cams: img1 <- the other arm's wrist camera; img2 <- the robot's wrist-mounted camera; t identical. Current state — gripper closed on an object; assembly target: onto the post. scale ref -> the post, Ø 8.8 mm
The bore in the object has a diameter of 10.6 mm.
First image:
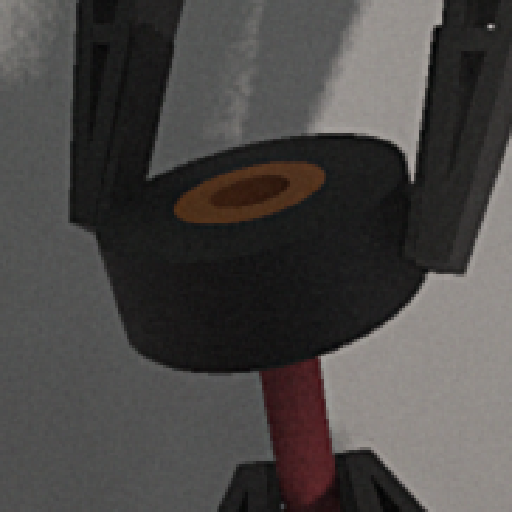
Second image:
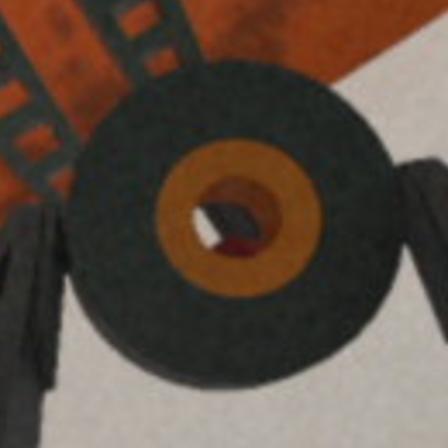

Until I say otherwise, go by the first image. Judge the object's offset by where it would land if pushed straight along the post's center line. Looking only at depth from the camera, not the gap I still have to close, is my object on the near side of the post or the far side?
It's on the near side.

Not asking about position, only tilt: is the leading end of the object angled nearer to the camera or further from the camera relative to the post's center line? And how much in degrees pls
3° nearer

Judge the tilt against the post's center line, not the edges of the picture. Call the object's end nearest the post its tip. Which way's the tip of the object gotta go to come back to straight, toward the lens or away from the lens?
Away

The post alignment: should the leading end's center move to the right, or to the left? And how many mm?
0.3 mm right

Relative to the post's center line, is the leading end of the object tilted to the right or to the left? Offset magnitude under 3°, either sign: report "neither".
Right

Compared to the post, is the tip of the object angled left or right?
Right.
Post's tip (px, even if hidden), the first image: (280, 308)
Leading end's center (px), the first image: (276, 295)
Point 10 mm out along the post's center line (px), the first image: (270, 243)
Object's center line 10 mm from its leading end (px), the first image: (259, 228)
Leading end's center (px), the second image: (222, 239)
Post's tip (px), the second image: (235, 267)
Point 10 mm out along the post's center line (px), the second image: (237, 256)
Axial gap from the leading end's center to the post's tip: 4.0 mm
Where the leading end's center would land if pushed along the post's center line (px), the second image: (221, 244)
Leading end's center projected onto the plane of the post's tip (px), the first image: (280, 321)
